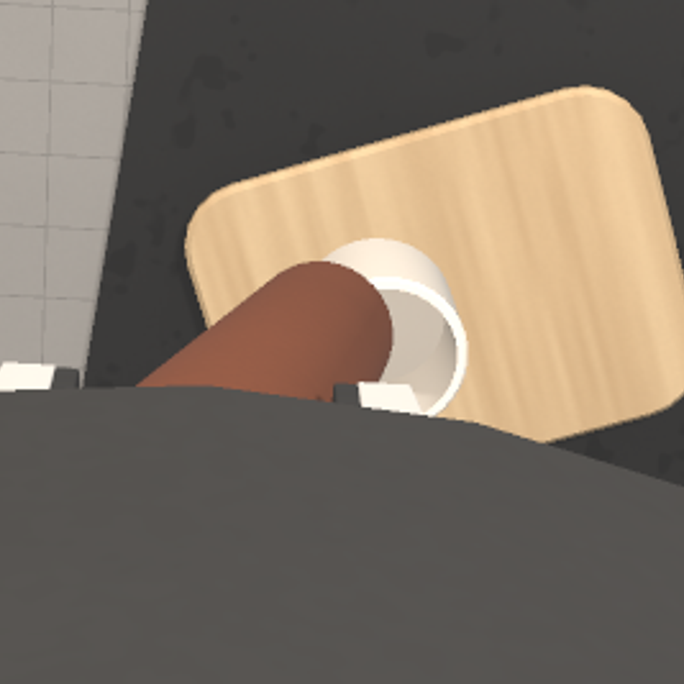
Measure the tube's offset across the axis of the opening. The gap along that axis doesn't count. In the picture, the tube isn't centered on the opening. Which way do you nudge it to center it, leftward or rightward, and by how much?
Rightward, 7.6 mm
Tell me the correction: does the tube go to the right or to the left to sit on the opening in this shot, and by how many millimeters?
To the right, 7.6 millimeters
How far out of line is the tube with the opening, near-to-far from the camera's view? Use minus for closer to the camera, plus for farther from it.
-11.8 mm
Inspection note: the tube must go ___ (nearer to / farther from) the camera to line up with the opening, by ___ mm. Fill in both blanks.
Farther from, 11.8 mm
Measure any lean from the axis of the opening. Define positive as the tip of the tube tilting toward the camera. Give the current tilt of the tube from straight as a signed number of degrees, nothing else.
-13
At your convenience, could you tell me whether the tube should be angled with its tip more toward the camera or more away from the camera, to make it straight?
Toward
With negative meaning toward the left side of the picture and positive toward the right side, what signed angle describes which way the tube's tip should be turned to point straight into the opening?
-6°
